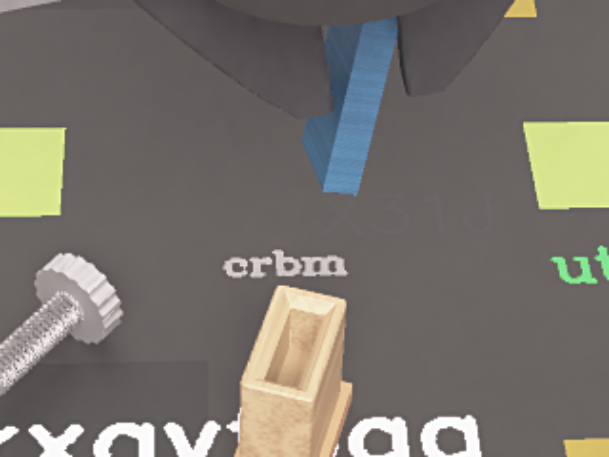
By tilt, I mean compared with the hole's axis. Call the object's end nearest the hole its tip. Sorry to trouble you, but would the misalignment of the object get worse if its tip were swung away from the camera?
No
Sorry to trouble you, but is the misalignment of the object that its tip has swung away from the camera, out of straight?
No
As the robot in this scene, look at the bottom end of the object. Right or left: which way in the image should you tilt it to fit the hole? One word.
right
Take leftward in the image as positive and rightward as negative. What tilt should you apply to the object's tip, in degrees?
-9°
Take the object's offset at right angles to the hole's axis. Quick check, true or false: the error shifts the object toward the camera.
True
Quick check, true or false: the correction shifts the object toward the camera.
False
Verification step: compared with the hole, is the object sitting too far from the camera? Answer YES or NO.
NO
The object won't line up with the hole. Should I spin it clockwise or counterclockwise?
Spin it 25° clockwise.
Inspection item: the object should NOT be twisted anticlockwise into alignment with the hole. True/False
True
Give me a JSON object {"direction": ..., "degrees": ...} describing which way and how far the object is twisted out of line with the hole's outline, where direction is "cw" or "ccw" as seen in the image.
{"direction": "ccw", "degrees": 25}
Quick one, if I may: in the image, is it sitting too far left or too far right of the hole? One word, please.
right
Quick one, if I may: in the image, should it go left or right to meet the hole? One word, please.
left
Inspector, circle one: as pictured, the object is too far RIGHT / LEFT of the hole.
Right
